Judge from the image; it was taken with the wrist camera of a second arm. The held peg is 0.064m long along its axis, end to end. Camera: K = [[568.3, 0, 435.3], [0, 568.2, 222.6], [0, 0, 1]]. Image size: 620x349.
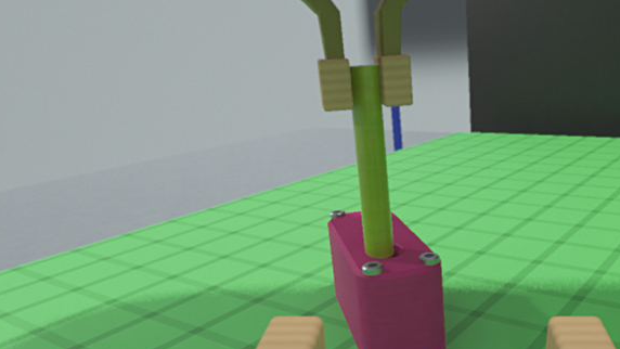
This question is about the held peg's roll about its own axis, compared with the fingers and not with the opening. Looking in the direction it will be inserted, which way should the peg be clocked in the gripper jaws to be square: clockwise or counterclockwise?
Clockwise

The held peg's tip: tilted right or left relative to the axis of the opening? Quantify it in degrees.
0 deg

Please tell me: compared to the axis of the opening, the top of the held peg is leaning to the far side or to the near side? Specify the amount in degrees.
0 deg

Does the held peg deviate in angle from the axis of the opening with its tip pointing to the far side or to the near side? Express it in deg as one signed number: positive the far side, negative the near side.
0

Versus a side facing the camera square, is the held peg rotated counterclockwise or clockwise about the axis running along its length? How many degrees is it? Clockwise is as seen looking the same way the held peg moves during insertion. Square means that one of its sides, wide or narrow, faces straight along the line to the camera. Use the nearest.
counterclockwise, 13 deg

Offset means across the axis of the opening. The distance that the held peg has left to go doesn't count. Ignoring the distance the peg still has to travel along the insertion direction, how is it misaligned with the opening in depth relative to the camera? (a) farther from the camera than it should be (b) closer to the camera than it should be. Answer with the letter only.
b

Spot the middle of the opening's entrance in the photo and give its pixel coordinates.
(387, 249)

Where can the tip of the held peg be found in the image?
(379, 251)

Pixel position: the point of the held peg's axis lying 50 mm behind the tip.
(366, 108)

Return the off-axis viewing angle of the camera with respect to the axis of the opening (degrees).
70 deg

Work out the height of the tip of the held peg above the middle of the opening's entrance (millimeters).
0.4 mm

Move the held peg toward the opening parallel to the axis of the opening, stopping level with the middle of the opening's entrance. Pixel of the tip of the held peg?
(379, 252)

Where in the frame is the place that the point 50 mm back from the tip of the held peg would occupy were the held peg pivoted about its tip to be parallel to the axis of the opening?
(366, 108)
